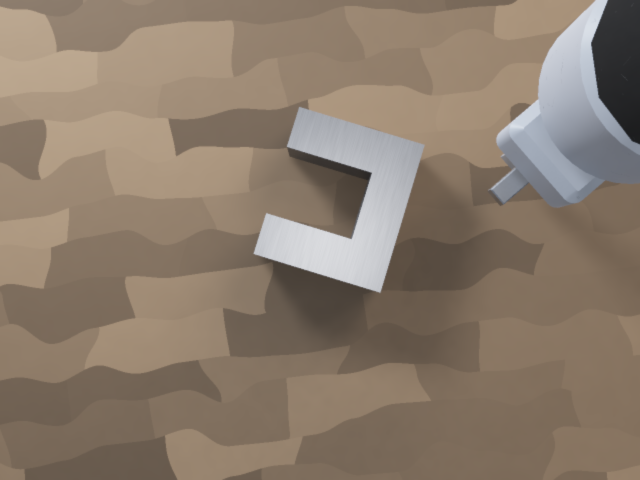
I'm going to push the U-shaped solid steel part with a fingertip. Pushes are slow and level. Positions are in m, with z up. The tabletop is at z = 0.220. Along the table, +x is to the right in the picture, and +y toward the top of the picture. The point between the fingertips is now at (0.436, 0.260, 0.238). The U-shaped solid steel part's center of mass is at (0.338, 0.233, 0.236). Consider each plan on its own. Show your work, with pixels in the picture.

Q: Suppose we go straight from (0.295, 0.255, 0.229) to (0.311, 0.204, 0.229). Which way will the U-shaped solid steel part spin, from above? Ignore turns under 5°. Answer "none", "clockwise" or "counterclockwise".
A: Center of mass: (347, 204)
Path: (276, 169) to (302, 254)
Looking along the push, its line passes 0.034 m right of the center of mass.
Pushing on the right turns it counterclockwise.
Answer: counterclockwise

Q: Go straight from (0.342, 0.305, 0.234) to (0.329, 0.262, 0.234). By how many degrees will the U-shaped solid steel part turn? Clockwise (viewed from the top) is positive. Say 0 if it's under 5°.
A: Center of mass: (347, 204)
Path: (354, 85) to (332, 156)
Looking along the push, its line passes 0.017 m right of the center of mass.
Pushing on the right turns it counterclockwise.
Answer: -11

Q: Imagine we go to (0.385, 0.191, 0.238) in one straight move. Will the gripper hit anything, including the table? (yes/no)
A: Path of the gripper's tip: (514, 159) to (428, 275)
Height above the table: 0.018 m to 0.018 m
Nothing is in the way.
Answer: no

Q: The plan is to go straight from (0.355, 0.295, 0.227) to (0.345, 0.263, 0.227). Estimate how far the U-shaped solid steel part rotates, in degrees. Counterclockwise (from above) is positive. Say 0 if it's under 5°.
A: Center of mass: (347, 204)
Path: (374, 106) to (358, 157)
Looking along the push, its line passes 0.002 m right of the center of mass.
That leaves almost no lever to turn it.
Answer: 0

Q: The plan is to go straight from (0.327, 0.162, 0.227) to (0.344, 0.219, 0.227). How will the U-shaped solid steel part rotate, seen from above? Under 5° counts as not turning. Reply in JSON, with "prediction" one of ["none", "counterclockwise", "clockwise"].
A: Center of mass: (347, 204)
Path: (328, 323) to (357, 229)
Looking along the push, its line passes 0.010 m right of the center of mass.
Pushing on the right turns it counterclockwise.
Answer: {"prediction": "counterclockwise"}
